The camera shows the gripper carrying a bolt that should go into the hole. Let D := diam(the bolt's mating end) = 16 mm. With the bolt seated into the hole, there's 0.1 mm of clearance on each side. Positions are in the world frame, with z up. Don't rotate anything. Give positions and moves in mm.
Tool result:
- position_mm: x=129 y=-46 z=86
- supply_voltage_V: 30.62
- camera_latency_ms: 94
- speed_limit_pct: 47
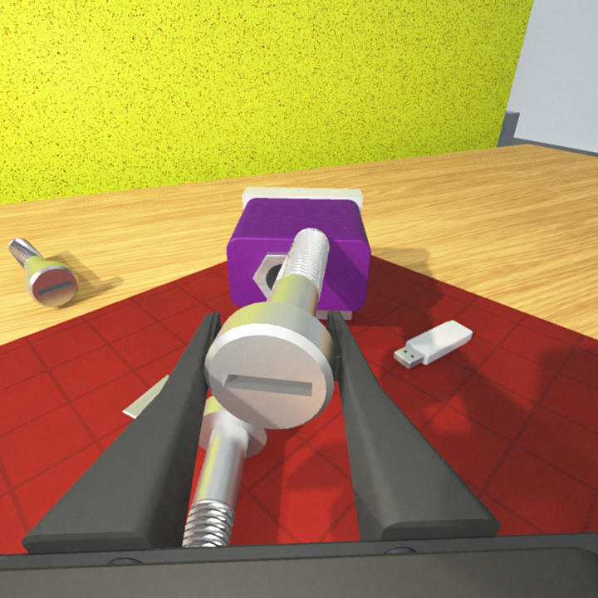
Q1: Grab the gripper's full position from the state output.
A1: x=129 y=-46 z=86
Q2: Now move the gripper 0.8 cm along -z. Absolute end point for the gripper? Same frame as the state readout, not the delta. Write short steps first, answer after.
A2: Now at x=129 y=-46 z=86
Move by x=0 y=0 z=-8
x: 129 + 0 = 129
y: -46 + 0 = -46
z: 86 - 8 = 78
=> x=129 y=-46 z=78
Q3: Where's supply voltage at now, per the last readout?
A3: 30.62 V
